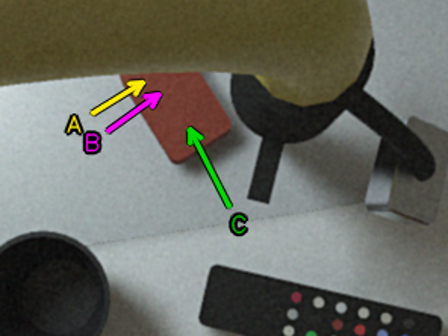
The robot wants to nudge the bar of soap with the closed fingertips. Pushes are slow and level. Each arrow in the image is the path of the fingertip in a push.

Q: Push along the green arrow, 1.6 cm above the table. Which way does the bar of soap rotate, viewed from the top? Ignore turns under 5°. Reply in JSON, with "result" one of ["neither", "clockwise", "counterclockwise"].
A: {"result": "neither"}

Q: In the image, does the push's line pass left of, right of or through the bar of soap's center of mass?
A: Through it

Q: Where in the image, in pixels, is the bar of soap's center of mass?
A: (175, 102)

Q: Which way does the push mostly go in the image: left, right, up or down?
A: up
